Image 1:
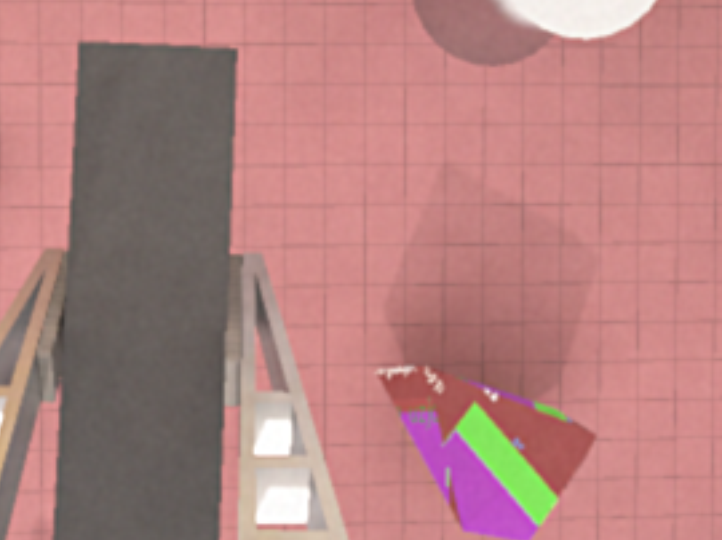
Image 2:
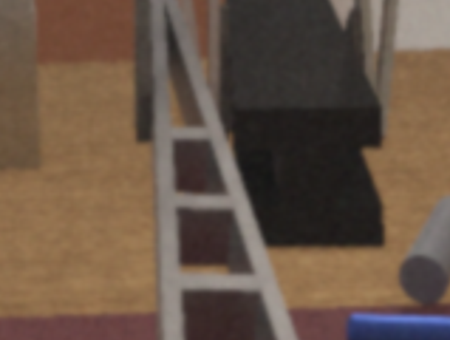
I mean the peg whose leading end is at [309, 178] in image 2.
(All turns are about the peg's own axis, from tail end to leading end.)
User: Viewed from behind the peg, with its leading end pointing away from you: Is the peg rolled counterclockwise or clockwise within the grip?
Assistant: Clockwise
